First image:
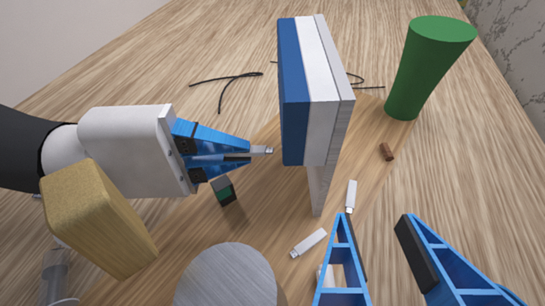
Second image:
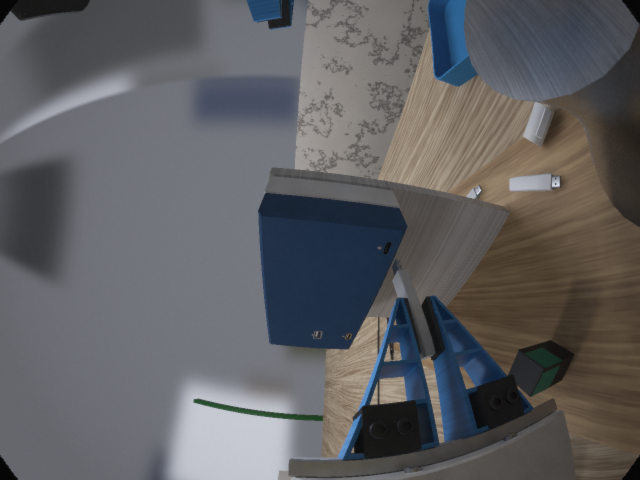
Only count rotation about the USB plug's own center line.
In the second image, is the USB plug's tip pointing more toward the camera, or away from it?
away
